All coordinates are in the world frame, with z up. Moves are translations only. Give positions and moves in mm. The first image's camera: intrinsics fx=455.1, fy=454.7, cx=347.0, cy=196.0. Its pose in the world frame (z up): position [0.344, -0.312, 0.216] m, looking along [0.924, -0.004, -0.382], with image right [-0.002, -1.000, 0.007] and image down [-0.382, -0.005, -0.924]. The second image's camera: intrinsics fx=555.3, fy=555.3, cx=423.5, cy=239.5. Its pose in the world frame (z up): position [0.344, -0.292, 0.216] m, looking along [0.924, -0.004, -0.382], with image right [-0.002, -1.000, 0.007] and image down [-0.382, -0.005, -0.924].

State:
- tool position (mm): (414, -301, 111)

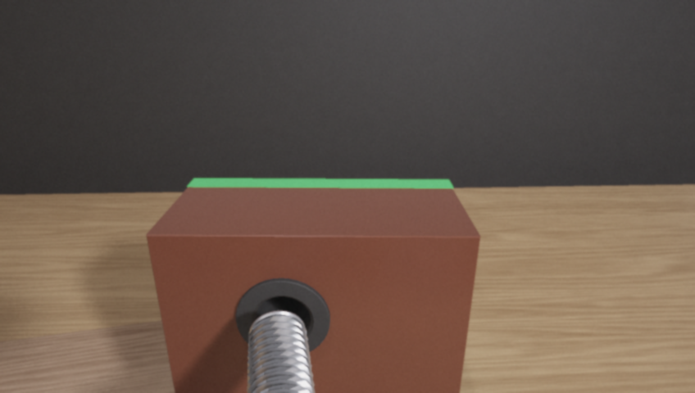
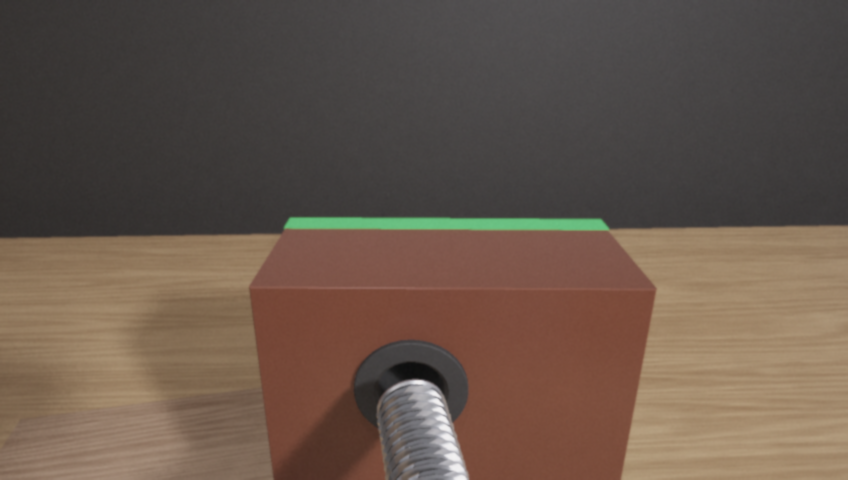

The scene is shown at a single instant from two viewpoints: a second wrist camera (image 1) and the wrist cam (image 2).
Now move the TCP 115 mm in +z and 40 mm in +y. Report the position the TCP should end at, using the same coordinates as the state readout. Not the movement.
(414, -261, 226)
